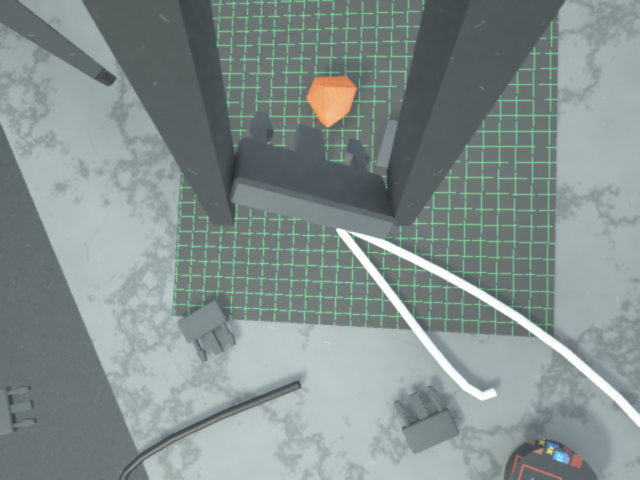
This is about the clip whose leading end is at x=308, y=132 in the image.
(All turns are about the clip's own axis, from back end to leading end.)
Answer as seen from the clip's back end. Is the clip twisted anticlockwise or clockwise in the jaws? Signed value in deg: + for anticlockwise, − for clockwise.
-18
